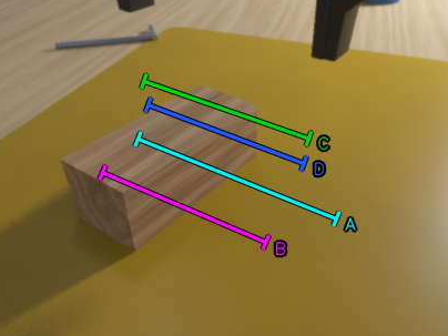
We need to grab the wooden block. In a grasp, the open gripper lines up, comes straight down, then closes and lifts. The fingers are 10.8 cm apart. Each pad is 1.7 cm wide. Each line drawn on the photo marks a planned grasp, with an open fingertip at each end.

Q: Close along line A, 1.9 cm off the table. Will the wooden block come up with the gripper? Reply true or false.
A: true
